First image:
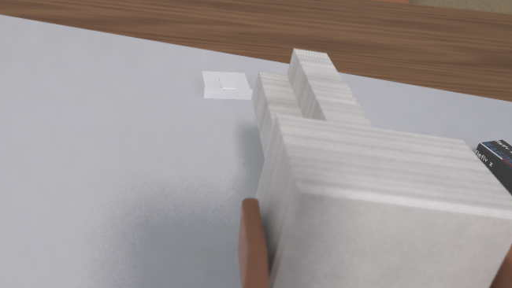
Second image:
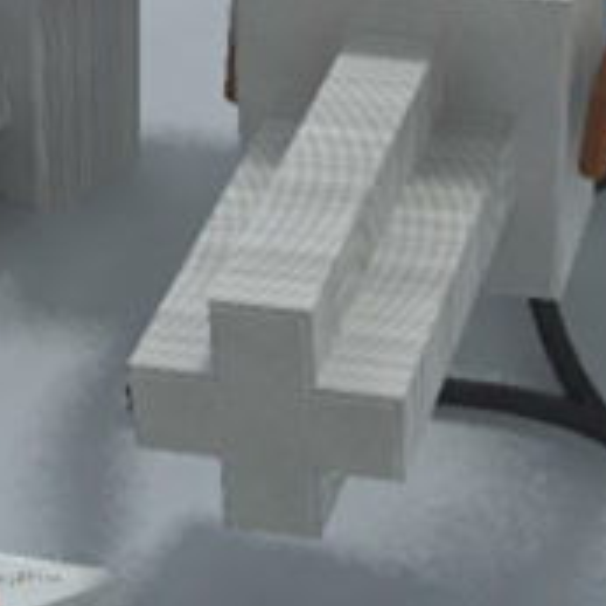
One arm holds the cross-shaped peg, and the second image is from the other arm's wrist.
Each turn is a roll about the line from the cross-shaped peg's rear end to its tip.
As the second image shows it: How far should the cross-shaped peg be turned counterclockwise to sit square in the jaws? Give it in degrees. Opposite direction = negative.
-7
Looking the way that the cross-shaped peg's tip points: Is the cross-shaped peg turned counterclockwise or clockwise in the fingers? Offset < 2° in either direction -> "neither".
Clockwise
